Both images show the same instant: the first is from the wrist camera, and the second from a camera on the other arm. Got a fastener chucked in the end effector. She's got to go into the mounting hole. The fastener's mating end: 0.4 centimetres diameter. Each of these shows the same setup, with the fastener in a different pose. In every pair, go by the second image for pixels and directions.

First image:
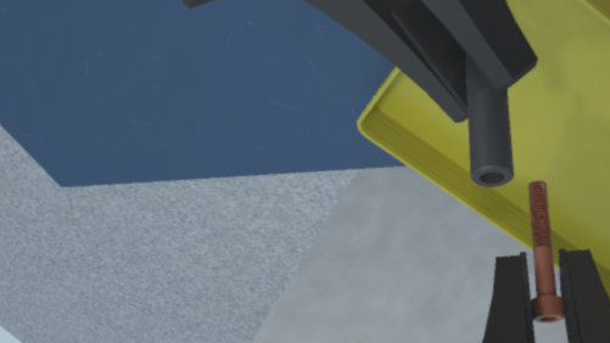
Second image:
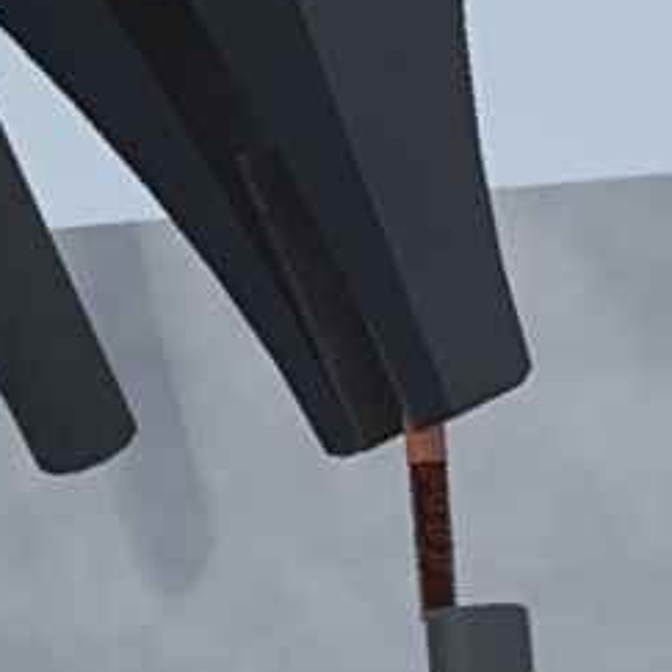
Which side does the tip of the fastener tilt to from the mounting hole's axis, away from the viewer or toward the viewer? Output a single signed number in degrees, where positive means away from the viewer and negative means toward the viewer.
0
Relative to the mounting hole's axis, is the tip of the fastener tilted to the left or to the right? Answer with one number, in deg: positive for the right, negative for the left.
0
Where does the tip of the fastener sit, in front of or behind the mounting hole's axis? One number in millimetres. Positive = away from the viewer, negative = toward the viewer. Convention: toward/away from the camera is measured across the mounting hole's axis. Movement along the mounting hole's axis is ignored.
+9
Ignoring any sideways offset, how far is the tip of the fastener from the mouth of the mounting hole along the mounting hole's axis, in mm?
0 mm

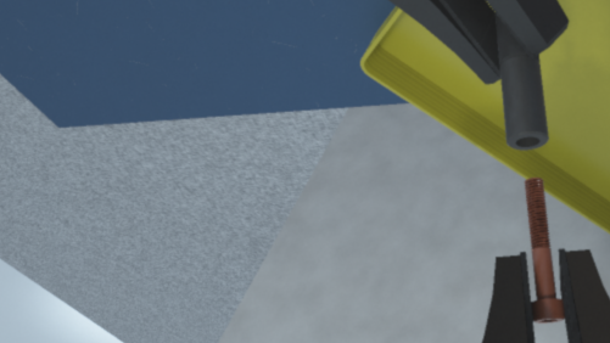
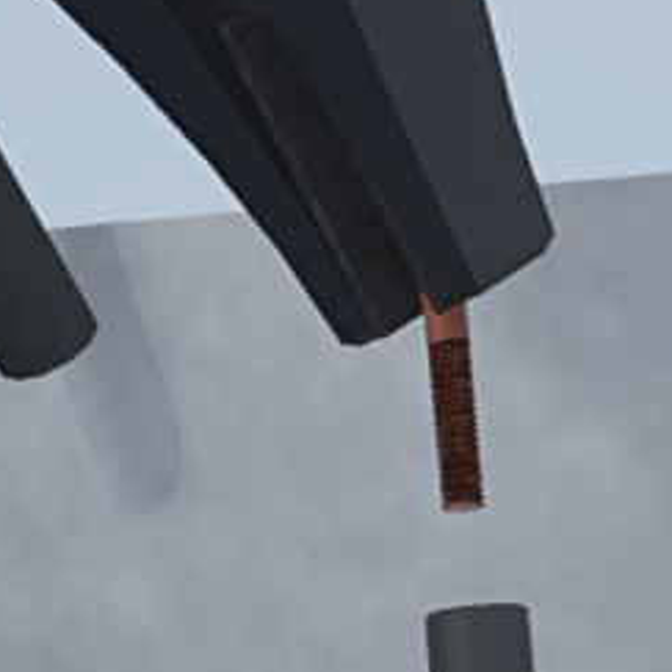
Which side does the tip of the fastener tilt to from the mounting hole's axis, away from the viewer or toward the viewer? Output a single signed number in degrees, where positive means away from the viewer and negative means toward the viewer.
0
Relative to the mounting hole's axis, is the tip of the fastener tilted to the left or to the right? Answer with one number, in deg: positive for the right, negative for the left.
0
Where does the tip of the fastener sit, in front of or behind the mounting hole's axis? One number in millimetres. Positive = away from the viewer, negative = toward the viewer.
0
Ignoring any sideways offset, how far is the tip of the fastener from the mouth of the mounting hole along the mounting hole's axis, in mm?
9 mm

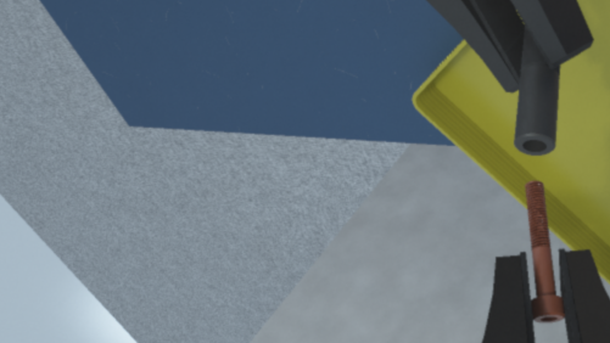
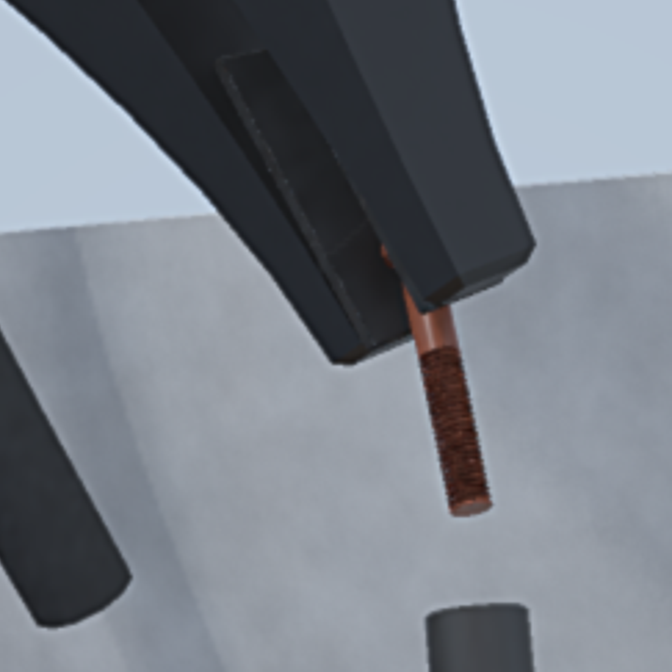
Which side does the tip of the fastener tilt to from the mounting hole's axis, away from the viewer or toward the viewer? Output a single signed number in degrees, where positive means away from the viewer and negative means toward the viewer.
-7
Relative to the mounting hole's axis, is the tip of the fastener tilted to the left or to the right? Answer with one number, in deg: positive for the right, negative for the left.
+6
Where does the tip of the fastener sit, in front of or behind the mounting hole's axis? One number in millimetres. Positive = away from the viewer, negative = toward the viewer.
+1
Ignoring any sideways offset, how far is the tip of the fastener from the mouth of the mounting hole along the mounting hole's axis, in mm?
9 mm
